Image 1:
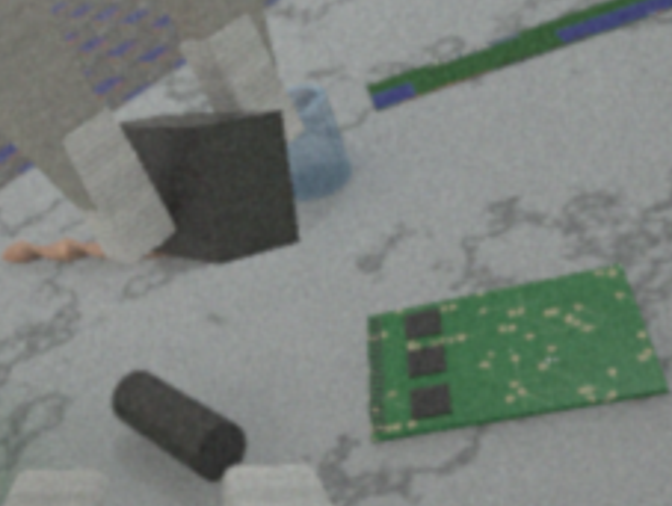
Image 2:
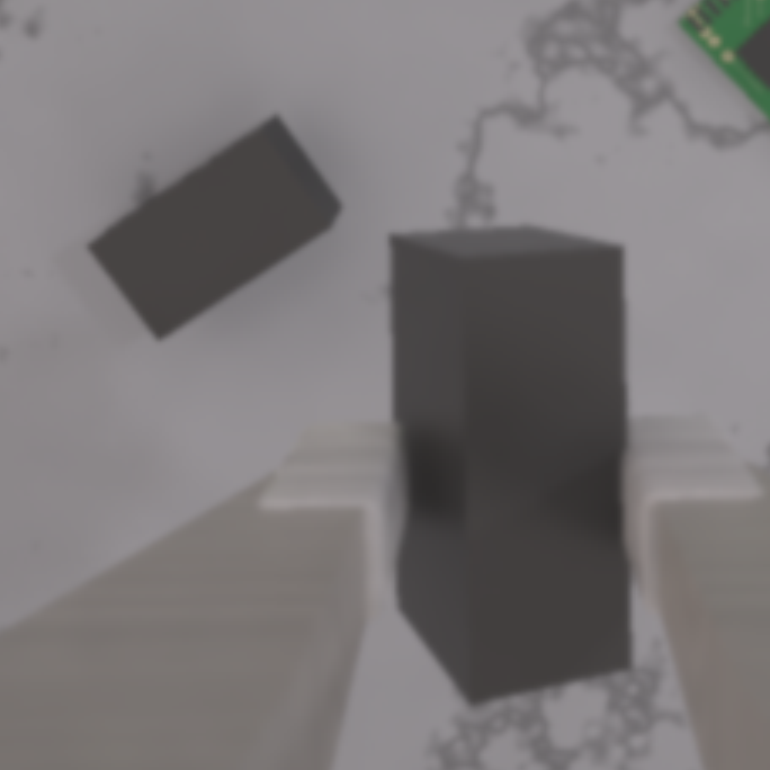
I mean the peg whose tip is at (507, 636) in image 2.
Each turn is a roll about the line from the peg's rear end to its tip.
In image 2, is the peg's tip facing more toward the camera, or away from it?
away
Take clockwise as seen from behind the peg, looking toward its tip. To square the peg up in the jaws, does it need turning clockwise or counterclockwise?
clockwise
